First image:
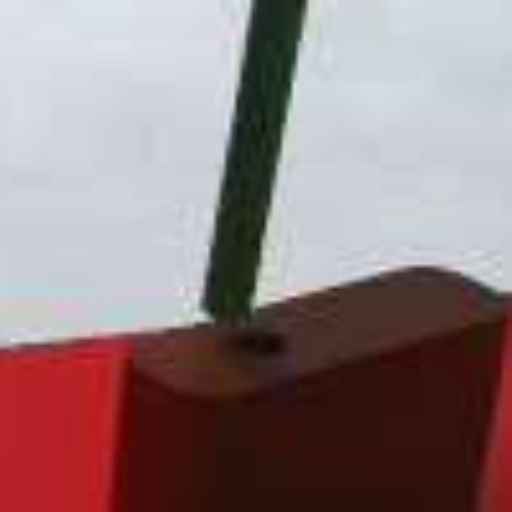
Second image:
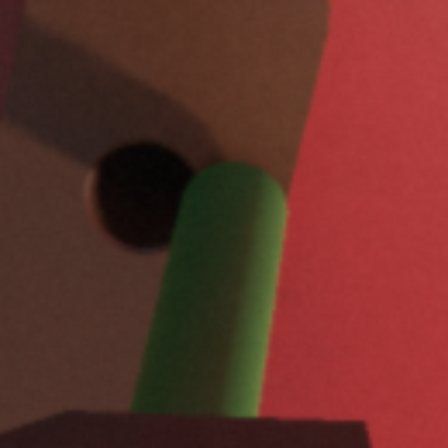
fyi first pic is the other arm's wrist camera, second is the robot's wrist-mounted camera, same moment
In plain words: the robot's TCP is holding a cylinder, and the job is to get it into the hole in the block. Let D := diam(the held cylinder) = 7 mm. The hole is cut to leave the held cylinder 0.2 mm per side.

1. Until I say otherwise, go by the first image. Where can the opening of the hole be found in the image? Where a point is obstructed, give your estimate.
(261, 342)

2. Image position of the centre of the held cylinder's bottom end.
(224, 313)

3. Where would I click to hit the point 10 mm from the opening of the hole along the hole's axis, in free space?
(270, 271)

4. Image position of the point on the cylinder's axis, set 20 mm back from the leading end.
(251, 164)

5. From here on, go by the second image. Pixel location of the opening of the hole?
(143, 197)

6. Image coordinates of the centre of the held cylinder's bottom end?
(234, 206)

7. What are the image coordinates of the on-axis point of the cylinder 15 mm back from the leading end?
(215, 304)

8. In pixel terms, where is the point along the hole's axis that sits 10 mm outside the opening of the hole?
(126, 242)

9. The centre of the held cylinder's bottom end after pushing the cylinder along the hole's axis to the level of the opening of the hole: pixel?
(237, 197)

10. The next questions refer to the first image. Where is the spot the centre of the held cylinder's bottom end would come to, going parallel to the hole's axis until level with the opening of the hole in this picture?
(223, 329)

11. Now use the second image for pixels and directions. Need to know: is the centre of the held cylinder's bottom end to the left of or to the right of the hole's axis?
Right

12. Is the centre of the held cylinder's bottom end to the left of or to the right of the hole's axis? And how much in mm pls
Right, 6.0 mm

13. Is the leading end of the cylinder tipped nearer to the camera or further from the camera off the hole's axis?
Nearer

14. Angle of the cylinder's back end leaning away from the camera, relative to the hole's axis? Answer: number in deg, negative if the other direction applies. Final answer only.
6.2

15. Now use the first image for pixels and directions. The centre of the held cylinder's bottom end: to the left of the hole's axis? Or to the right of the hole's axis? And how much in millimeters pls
Left, 5.4 mm

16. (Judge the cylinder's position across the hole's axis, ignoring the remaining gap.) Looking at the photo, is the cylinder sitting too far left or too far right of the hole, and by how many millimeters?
Too far left, 5.4 mm
